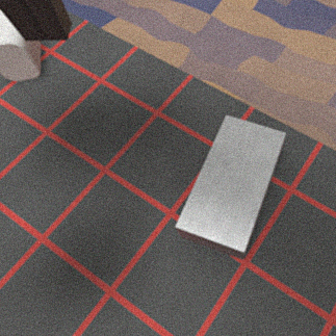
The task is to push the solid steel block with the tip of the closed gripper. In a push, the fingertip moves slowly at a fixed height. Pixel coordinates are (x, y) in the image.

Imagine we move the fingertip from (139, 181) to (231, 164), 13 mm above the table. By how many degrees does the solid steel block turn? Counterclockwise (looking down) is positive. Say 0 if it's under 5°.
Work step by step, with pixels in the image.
In the image, it goes mostly right.
The center of mass is at (234, 184).
The push's line passes above the center of mass.
Pushing right, above the center of mass, turns it clockwise.
Answer: -24
